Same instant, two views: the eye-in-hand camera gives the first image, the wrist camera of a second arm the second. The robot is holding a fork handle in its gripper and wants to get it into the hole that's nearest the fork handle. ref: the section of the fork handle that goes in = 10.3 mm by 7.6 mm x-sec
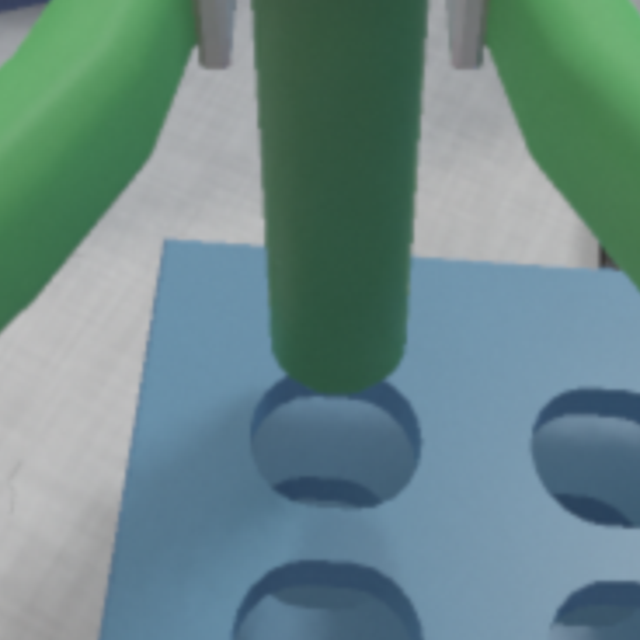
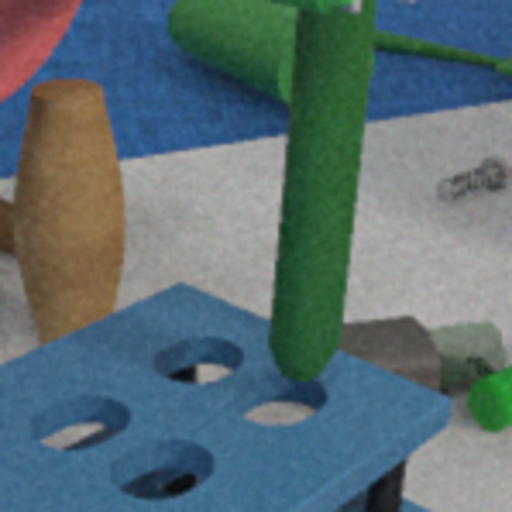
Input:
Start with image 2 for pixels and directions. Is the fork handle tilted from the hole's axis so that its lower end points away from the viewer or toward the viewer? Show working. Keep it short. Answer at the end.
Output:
If it were straight, the fork handle would be seen about 59° from end-on
It's seen about 62° from end-on
Its rear end leans 62 - 59 = 3° away from the viewer, so its lower end points toward the viewer
Final answer: Toward
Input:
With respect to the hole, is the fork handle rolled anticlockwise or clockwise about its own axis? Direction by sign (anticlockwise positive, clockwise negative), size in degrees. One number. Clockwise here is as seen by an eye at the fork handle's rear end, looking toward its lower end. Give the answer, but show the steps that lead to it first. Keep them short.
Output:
Across its lower end, its midline runs from [287, 365] to [315, 377]
Matched to the hole, that would run from [287, 364] to [315, 377]
So it's rolled about 2° anticlockwise
Final answer: +2
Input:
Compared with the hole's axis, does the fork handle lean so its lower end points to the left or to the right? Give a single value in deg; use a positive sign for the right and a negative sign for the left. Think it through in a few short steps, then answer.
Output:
Lower end at [301, 371]
30 mm back along its center line: [324, 149]
If it were straight, that would be at [314, 153]
The difference has a component of 9.9 px to the right
At about 8.36 px/mm, that's 9.9 / 8.36 = 1.2 mm
Its rear end leans asin(1.2 / 30) = 2° that way, so its lower end points to the left
Final answer: -2
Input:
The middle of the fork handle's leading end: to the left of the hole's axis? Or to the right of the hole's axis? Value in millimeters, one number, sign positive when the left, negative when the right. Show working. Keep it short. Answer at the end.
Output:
Lower end at [301, 371], hole at [280, 398]
Gap along the axis ≈ 5.3 mm
Pushed straight in, it lands at [299, 405]
Its miss has a component of 19.1 px to the right
Scale that way ≈ 7.6 px/mm
Offset = 19.1 / 7.6 = 2.5 mm
Final answer: -2.5
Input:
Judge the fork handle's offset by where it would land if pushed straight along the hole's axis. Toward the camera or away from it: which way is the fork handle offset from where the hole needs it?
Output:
Toward
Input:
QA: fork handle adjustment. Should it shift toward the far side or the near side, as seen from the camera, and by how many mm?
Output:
Far side, 1.6 mm
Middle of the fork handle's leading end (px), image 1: [338, 365]
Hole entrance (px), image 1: [336, 436]
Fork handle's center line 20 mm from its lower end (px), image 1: [339, 214]
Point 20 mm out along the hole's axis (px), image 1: [355, 297]
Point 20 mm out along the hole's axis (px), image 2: [287, 262]
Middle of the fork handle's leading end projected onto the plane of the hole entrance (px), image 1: [333, 399]
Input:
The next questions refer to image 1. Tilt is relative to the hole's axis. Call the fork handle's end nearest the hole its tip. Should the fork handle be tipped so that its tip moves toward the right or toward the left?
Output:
Its tip should move toward the left.
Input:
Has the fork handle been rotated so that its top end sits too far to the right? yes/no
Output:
no
